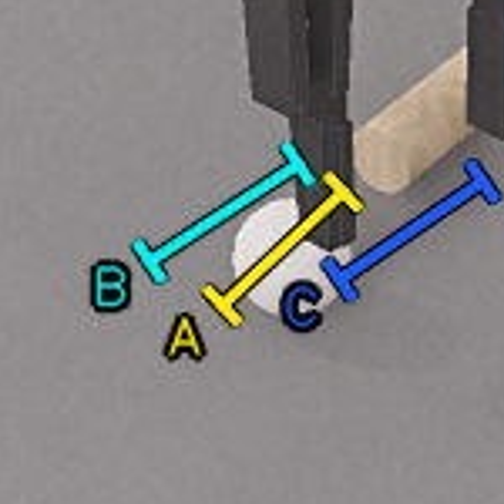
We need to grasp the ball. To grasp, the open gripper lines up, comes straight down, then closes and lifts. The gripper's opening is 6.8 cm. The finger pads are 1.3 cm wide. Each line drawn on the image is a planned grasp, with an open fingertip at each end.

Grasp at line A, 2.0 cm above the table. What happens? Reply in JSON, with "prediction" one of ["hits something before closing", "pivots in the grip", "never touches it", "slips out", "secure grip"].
{"prediction": "secure grip"}
